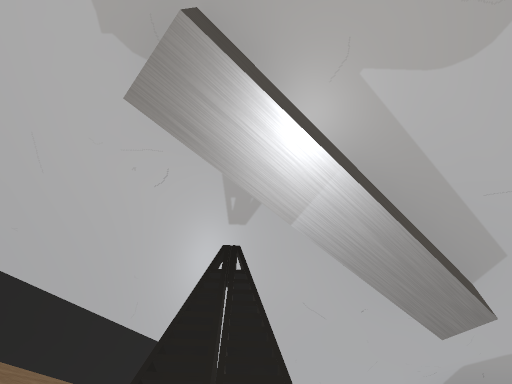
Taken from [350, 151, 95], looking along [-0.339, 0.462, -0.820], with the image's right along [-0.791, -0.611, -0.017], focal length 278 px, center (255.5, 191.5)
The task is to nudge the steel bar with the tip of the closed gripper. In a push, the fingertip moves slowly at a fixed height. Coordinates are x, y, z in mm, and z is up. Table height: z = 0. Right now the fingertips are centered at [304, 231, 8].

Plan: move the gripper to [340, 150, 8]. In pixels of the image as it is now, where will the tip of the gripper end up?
[293, 23]

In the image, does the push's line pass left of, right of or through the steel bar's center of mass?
Left of it

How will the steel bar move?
It slides, and turns clockwise by about 25° (seen from above).
